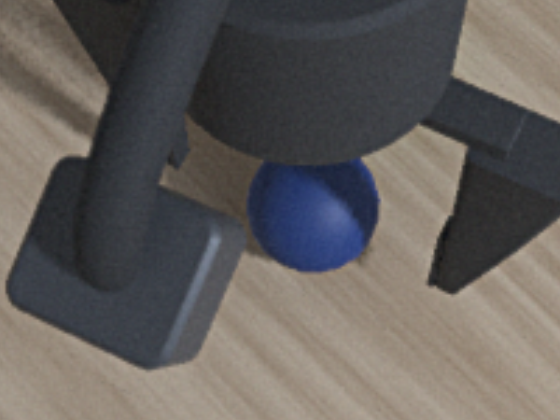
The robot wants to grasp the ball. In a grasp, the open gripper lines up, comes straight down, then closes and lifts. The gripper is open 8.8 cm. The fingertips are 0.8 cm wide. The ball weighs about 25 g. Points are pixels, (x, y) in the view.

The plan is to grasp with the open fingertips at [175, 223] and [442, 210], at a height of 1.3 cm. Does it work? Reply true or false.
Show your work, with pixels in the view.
Way in: clear.
The fingers overlap it by 3.0 cm from their tips.
Width at the pads: 4.2 cm
Once gripped, the pads press on it head-on.
Weight: about 25 g
Center of mass: [313, 206], 0.1 cm horizontally from the middle of where it's gripped
The pads can hold that.
Answer: true
